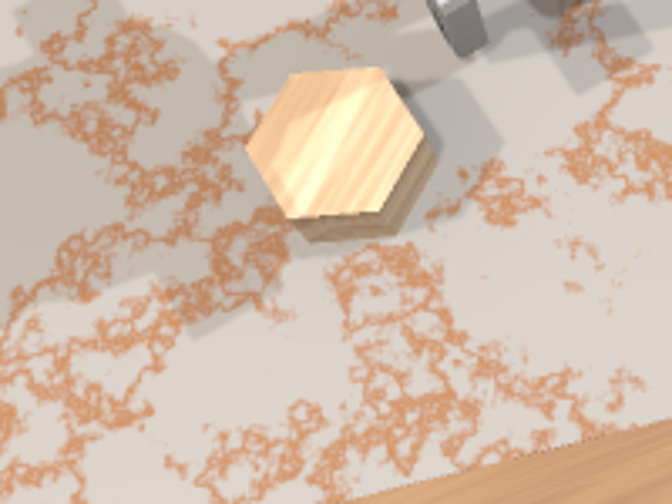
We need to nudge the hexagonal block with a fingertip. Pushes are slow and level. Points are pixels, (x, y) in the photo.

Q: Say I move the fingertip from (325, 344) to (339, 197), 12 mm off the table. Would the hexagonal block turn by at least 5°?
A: No.
